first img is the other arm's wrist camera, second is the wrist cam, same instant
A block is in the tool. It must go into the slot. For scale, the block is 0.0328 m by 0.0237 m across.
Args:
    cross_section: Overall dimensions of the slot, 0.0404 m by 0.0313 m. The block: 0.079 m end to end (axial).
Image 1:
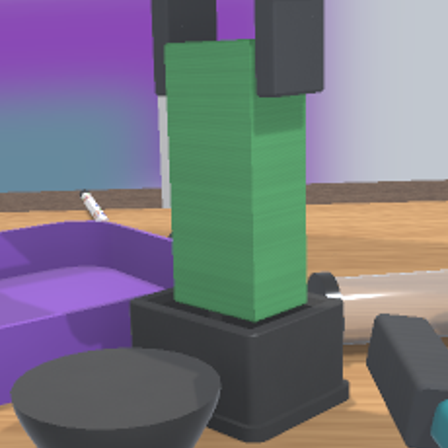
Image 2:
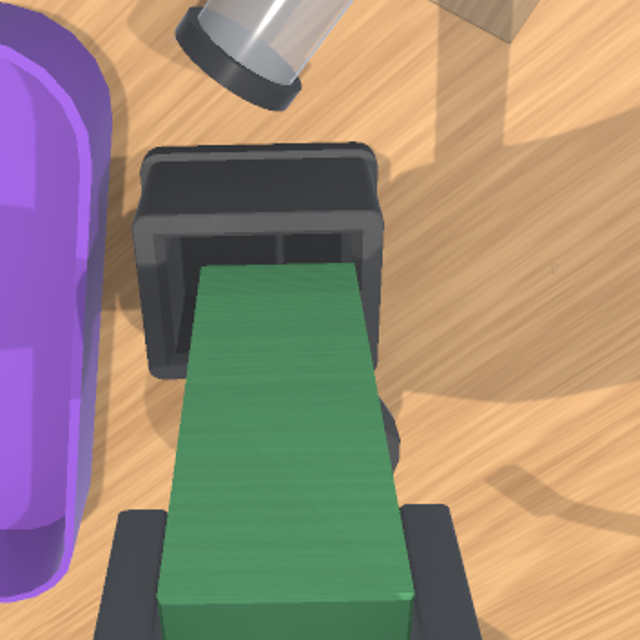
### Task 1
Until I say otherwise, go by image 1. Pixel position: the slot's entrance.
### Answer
[233, 300]
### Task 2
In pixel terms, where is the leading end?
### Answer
[239, 303]
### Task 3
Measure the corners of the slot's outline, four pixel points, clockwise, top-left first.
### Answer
[153, 300], [220, 279], [317, 301], [249, 326]
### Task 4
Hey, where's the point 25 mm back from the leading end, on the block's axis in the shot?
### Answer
[237, 223]
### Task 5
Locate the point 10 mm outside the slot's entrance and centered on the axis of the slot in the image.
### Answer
[233, 269]
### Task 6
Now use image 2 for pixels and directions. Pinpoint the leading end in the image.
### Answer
[278, 308]
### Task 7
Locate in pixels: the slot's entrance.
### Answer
[260, 300]
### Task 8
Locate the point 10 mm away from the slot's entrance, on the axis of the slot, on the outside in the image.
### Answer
[260, 328]
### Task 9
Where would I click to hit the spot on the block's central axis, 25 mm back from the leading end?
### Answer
[280, 384]
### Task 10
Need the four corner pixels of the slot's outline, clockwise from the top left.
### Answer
[163, 242], [353, 237], [350, 355], [174, 358]
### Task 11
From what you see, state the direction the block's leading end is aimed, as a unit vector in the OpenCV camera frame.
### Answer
[0.00, -0.46, 0.89]
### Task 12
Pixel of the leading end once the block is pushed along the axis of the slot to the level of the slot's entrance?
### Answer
[278, 307]
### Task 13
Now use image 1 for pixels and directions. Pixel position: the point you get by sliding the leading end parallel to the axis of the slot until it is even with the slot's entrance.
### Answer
[239, 304]
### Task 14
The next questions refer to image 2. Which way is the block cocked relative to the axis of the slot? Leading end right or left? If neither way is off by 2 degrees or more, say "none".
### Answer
none
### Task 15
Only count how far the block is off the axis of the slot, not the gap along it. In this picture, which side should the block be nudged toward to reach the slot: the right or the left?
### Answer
It should be nudged toward the left.
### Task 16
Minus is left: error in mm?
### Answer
4.0 mm
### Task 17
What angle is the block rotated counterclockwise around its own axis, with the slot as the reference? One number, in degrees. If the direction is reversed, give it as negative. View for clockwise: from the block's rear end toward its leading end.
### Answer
0
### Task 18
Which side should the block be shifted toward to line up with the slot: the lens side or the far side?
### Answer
the lens side
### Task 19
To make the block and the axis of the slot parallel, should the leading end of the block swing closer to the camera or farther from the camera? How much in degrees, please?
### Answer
0 degrees
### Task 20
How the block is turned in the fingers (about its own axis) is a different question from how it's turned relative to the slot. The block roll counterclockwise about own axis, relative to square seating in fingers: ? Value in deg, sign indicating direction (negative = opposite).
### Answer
0
